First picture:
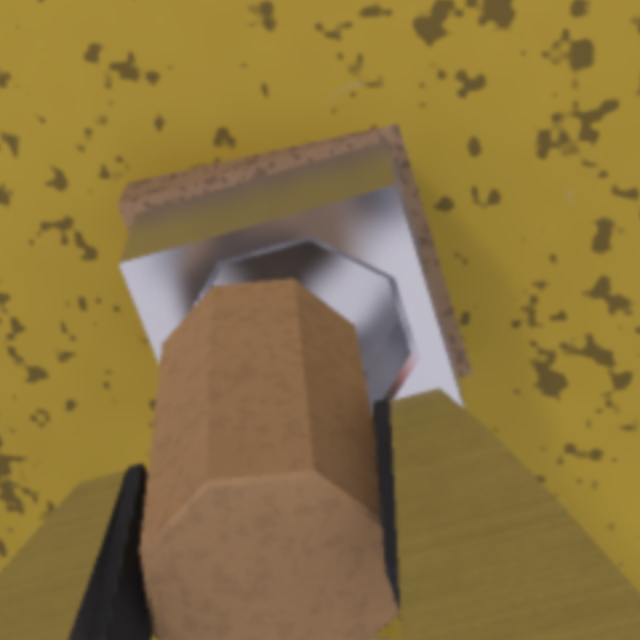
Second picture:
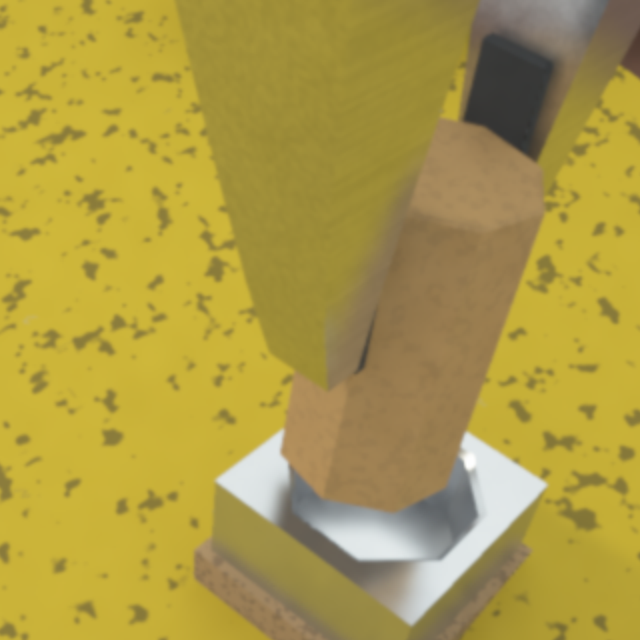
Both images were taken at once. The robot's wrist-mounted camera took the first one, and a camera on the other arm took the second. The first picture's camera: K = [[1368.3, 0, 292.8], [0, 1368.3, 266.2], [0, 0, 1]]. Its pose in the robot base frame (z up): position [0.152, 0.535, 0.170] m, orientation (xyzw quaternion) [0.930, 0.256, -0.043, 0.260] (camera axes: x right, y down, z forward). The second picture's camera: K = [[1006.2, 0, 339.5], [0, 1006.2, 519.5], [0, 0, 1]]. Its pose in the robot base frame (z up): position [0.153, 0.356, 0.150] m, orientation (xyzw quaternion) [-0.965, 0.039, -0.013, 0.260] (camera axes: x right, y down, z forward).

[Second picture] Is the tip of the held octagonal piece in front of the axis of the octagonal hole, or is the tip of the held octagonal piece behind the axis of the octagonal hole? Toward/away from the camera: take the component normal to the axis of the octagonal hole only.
In front

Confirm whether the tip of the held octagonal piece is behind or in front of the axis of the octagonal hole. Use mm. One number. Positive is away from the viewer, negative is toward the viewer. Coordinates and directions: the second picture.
-2.1

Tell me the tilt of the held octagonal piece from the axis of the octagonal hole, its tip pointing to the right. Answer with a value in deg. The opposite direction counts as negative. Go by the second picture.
-1

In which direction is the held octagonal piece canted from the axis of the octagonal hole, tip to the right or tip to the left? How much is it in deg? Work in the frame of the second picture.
1° left

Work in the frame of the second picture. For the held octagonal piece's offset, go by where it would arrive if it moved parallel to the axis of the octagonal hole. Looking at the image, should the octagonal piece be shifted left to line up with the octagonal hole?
No

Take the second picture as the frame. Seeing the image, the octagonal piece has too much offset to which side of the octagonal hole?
The left

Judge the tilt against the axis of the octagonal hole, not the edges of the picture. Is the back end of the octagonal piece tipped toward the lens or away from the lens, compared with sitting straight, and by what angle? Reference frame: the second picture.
Away from the lens, 3°

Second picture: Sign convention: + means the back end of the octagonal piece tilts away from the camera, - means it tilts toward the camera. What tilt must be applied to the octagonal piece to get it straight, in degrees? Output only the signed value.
-3

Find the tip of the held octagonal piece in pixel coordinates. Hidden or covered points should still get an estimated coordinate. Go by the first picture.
(262, 367)

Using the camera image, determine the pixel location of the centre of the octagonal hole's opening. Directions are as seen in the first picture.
(298, 347)

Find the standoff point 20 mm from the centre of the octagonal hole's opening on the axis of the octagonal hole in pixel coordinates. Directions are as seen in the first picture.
(296, 427)

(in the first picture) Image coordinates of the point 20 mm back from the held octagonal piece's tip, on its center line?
(265, 451)

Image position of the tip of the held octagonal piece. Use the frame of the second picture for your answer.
(365, 449)

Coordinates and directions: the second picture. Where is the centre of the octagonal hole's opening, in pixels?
(386, 482)

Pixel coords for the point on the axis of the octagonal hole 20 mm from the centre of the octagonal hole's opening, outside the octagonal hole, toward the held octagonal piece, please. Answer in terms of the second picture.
(411, 386)

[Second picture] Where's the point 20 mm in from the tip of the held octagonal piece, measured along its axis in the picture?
(395, 339)

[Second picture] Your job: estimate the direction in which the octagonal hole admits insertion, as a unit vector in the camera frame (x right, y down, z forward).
[-0.14, 0.63, 0.76]

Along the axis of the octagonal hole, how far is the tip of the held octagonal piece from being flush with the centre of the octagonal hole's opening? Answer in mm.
8.1 mm

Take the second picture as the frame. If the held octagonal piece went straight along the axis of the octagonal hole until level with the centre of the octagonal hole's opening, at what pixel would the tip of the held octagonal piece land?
(357, 486)

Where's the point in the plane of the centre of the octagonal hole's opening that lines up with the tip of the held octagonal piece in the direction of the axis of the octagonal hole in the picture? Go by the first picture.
(264, 337)
